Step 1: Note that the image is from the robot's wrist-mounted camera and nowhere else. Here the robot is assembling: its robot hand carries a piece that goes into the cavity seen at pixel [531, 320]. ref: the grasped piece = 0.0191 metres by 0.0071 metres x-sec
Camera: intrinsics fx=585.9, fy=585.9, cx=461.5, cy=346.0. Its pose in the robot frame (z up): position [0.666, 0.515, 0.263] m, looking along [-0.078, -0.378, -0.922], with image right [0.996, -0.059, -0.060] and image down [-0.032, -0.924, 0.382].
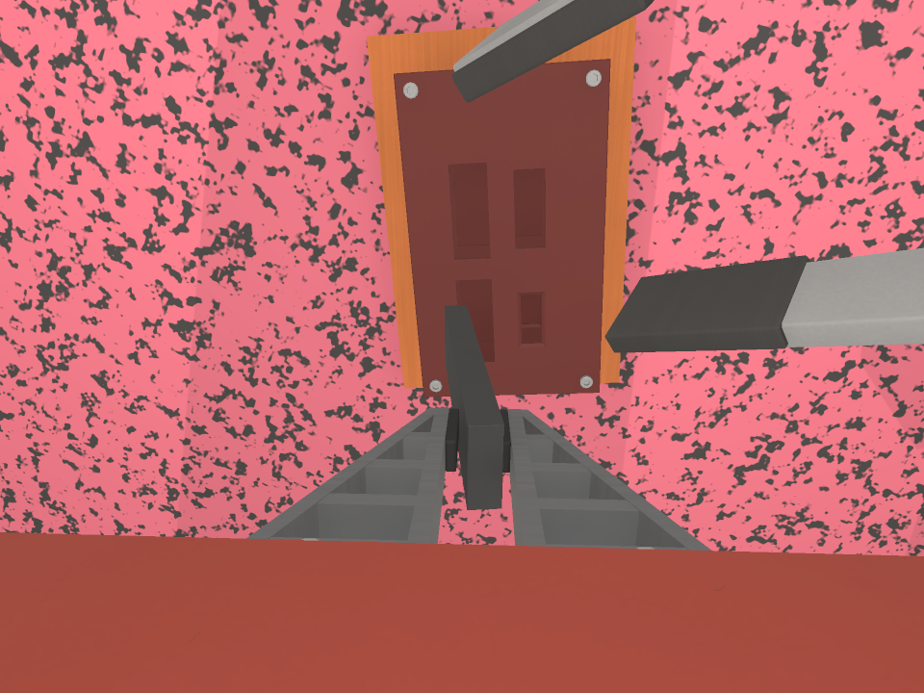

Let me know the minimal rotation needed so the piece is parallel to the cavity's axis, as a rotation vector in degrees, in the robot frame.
[2, -8, 0]
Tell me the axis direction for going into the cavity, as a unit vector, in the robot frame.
[0.00, 0.00, -1.00]
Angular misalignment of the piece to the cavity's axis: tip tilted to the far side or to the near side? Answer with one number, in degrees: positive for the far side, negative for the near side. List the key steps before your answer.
If it were straight, the piece would be seen about 22° from end-on
It's seen about 19° from end-on
Its rear end leans 22 - 19 = 3° to the near side, so its tip points to the far side
Answer: 3
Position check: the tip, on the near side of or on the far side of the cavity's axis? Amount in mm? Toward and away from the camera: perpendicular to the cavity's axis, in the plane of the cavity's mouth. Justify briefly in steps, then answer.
Tip at (455, 332), cavity at (531, 320)
Gap along the axis ≈ 30.7 mm
Pushed straight in, it lands at (461, 303)
Its miss has a component of 15.4 px to the near side
Scale that way ≈ 2.48 px/mm
Offset = 15.4 / 2.48 = 6.2 mm
Answer: near side, 6.2 mm
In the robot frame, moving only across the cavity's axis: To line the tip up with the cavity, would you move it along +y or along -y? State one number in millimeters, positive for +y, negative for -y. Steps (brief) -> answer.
Move right ≈ 26.9 mm, along [1.00, -0.05, 0.00]
Move to the far side ≈ 6.2 mm, along [-0.05, -1.00, 0.00]
y: 26.9 × -0.05 + 6.2 × -1.0 = -7.5 mm
Answer: -7.5
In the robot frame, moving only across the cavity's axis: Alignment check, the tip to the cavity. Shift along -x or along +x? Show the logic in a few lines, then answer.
Move right ≈ 26.9 mm, along [1.00, -0.05, 0.00]
Move to the far side ≈ 6.2 mm, along [-0.05, -1.00, 0.00]
x: 26.9 × 1.0 + 6.2 × -0.05 = 26.6 mm
Answer: +x
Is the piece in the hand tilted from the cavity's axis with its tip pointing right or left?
left
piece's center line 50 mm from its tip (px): (469, 396)
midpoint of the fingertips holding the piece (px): (478, 422)
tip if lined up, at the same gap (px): (536, 351)
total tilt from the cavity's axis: 8°
